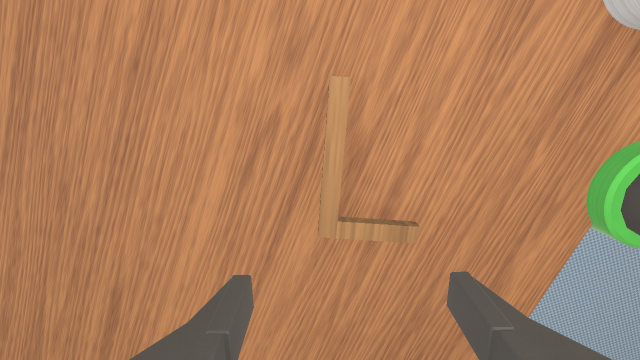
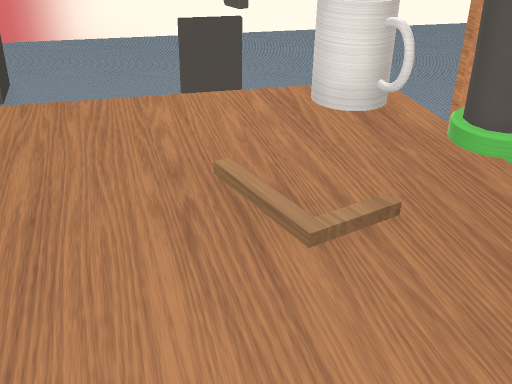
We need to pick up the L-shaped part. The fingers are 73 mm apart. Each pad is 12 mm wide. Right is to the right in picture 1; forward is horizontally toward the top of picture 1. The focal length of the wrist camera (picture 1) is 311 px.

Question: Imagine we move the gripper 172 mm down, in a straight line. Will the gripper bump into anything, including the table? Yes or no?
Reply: Yes

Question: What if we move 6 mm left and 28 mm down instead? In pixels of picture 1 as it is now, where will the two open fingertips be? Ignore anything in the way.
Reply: (253, 253) and (411, 251)

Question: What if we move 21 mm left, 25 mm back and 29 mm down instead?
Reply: (224, 298) and (374, 296)

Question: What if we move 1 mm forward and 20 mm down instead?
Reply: (262, 261) and (429, 259)

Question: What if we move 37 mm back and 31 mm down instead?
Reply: (270, 317) and (415, 315)
